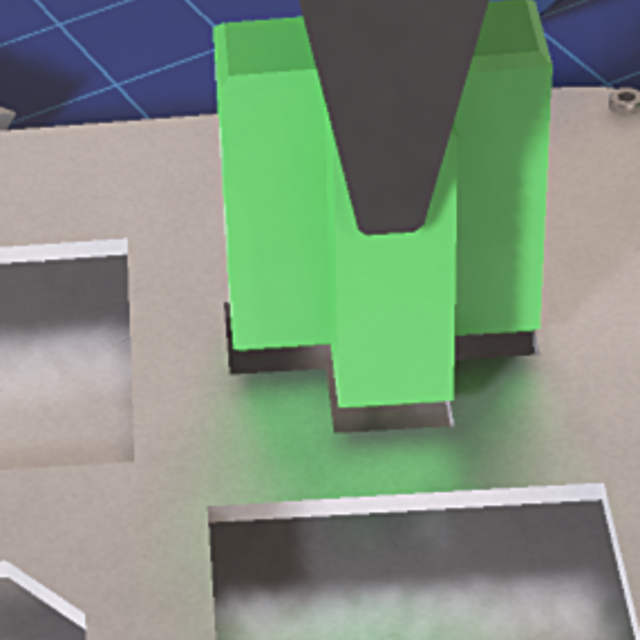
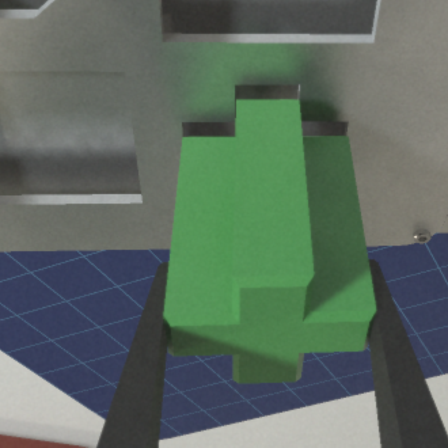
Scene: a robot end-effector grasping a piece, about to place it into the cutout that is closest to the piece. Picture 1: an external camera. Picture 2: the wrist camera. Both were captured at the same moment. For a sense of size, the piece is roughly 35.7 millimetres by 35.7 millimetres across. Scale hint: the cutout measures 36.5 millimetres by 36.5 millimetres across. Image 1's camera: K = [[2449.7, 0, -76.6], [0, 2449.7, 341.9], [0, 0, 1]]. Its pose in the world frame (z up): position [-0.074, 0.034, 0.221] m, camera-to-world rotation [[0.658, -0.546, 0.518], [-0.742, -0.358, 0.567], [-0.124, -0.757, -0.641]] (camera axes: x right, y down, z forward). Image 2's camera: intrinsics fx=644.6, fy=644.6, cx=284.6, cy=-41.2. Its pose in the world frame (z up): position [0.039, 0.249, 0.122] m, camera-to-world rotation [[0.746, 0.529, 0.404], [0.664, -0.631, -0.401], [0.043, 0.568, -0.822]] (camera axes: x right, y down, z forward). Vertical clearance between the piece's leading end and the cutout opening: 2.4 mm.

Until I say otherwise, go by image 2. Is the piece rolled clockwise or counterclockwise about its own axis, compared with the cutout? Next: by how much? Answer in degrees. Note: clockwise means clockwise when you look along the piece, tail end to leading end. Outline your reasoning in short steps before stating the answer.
Across its leading end, its midline runs from [189, 152] to [339, 151]
Matched to the cutout, that would run from [189, 152] to [339, 151]
So it's rolled about 0°
So: 0°

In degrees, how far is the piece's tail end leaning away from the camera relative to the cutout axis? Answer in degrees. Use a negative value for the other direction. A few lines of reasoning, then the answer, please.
If it were straight, the piece would be seen about 51° from end-on
It's seen about 51° from end-on
Its tail end leans 51 - 51 = 0°
So: 0

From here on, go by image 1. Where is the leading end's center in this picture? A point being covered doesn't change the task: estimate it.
[380, 312]

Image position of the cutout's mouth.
[378, 327]

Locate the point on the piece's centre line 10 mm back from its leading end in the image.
[380, 247]

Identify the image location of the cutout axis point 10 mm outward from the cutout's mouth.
[377, 263]

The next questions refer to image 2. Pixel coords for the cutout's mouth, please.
[265, 142]

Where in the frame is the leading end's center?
[265, 152]

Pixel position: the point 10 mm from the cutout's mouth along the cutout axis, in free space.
[265, 180]

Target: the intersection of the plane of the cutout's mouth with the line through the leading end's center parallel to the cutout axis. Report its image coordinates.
[265, 143]

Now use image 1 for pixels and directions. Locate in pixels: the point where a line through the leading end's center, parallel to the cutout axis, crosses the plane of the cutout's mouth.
[380, 327]
